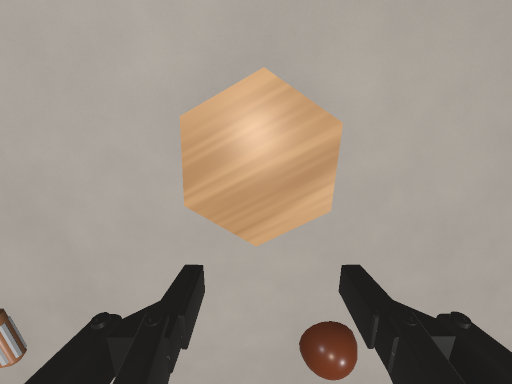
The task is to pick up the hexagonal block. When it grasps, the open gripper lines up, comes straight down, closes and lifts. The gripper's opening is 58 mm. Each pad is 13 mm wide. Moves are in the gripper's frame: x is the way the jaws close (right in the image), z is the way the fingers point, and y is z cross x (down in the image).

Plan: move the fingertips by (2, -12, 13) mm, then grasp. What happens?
The fingers miss it, and close on air.

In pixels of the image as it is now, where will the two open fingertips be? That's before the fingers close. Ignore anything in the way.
(212, 238) and (335, 237)

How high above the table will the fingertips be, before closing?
37 mm

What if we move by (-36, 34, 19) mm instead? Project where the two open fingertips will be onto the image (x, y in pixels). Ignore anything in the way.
(151, 309) and (256, 308)

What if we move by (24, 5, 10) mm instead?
(260, 273) and (382, 273)
